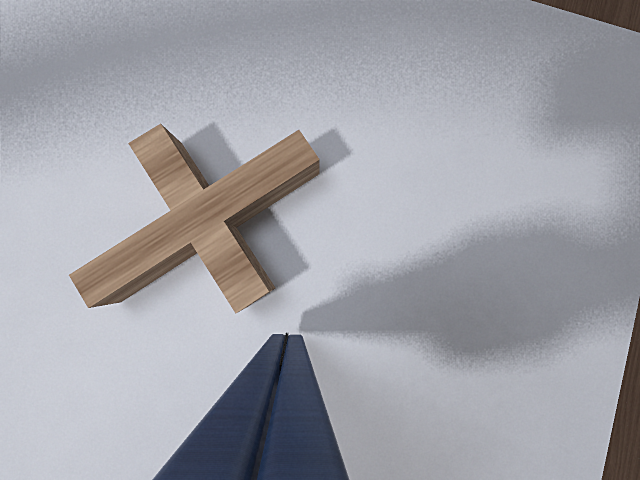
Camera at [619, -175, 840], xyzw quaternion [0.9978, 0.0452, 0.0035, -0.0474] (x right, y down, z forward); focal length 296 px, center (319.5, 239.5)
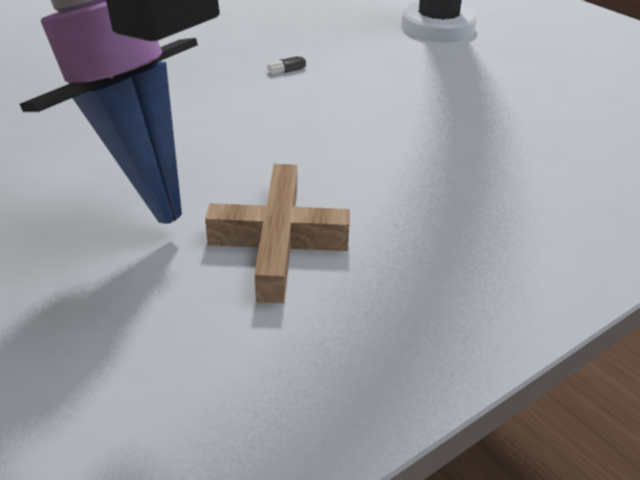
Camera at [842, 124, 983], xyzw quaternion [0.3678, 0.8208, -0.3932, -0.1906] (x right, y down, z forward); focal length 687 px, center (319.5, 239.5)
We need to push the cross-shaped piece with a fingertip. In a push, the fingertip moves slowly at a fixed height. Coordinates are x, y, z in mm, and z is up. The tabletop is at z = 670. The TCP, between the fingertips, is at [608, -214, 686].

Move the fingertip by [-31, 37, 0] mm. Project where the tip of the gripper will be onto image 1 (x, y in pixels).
[235, 262]

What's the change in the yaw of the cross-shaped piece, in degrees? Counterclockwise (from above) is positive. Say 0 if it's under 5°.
0

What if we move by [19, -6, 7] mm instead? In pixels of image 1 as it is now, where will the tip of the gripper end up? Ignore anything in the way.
[323, 362]

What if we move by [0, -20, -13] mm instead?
[285, 373]

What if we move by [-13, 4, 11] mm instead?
[258, 336]
